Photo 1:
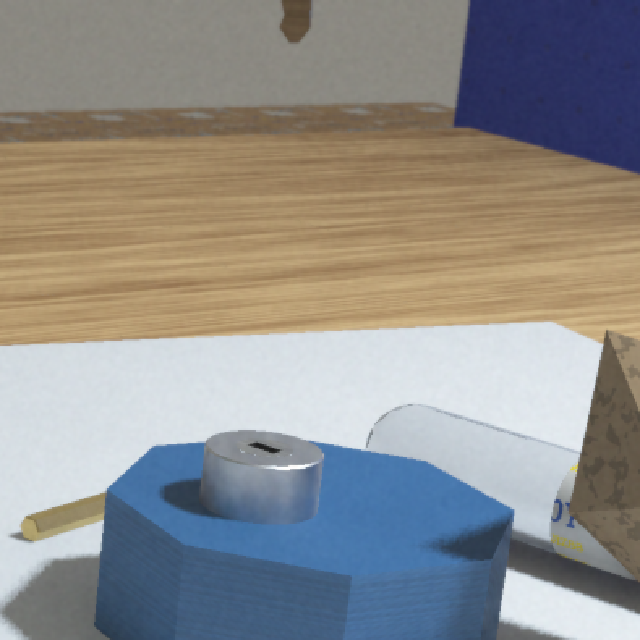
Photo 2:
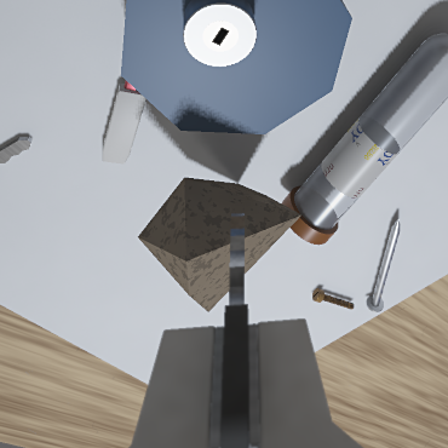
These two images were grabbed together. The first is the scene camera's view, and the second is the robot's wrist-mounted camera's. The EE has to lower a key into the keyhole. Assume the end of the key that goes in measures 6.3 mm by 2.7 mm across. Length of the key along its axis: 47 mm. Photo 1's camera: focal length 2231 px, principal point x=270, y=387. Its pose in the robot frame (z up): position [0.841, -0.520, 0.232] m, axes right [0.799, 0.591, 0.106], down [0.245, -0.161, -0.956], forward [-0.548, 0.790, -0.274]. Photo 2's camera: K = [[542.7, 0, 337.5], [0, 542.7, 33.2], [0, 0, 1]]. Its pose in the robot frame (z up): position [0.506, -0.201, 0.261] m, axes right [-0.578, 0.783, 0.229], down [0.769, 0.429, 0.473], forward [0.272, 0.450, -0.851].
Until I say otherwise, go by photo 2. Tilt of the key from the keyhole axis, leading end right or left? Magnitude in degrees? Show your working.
Leading end at x=237, y=217
30 mm back along its center line: x=236, y=348
If it were straight, that would be at x=250, y=354
The difference has a component of 14.0 px left
At about 6.25 px/mm, that's 14.0 / 6.25 = 2.2 mm
Its back end leans asin(2.2 / 30) = 4° that way, so its leading end points right
Answer: 4° right
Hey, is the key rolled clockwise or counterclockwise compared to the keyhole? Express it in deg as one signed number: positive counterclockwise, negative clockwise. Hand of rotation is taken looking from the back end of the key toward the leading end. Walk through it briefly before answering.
Across its leading end, its midline runs from x=231, y=217 to x=244, y=216
Matched to the keyhole, that would run from x=232, y=214 to x=243, y=219
So it's rolled about 31° counterclockwise
Answer: +31
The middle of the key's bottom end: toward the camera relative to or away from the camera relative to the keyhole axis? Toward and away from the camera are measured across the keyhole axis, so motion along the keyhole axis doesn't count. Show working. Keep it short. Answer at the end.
Photo 2: leading end at x=237, y=217, keyhole at x=220, y=36
Photo 1: leading end at x=294, y=41, keyhole at x=264, y=447
Let g be the gap along the axis, d the offset away from photo 2's camera, and s the offset to the right in photo 2
s ≈ 0.0 mm
In photo 2 it looks 38.8 mm out along the axis: 0.48 g + 0.88 d = 38.8
In photo 1 it looks 82.5 mm out along the axis: 0.95 g + 0.3 s = 82.5
Solving: g = 86.8 mm, d = -3.3 mm
Answer: toward
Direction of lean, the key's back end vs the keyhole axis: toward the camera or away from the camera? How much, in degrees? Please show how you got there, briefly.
Leading end at x=237, y=217
30 mm back along its center line: x=236, y=348
If it were straight, that would be at x=250, y=354
The difference has a component of 7.8 px toward the camera
At about 3.62 px/mm, that's 7.8 / 3.62 = 2.2 mm
Its back end leans asin(2.2 / 30) = 4° that way, so its leading end points away from the camera
Answer: 4° toward
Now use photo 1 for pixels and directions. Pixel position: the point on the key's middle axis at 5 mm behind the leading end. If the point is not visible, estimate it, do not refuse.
x=295, y=16
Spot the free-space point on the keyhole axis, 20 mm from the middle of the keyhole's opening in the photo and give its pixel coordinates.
x=274, y=357
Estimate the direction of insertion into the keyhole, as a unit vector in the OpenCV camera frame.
[-0.11, 0.96, 0.27]
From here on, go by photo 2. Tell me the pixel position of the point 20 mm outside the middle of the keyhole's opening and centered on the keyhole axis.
x=223, y=66
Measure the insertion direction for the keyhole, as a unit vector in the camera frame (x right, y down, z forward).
[-0.23, -0.47, 0.85]
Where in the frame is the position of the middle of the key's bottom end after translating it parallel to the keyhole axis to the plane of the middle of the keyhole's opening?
x=219, y=28
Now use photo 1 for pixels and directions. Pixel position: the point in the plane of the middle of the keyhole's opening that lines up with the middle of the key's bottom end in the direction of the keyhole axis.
x=250, y=446
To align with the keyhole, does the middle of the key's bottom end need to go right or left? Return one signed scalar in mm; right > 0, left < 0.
+3.1
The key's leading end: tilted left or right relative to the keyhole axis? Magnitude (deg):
4° right
